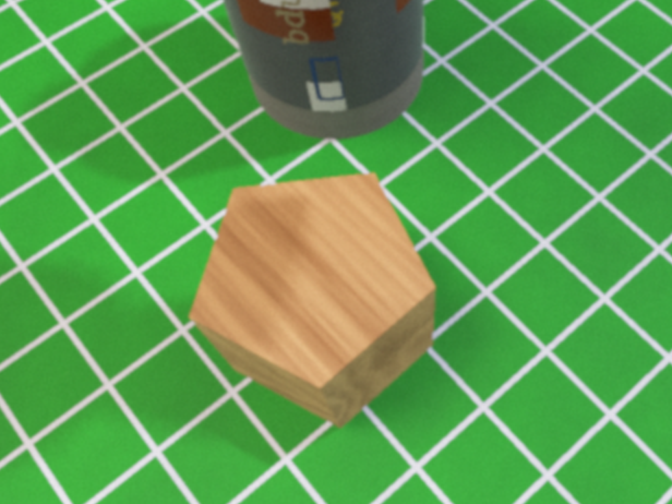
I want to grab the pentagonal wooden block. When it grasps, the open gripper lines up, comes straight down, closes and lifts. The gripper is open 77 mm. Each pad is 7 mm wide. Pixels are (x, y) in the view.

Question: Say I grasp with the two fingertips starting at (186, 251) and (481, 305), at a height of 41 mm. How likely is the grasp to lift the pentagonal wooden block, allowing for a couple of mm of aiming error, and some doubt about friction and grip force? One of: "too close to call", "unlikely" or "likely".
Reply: too close to call
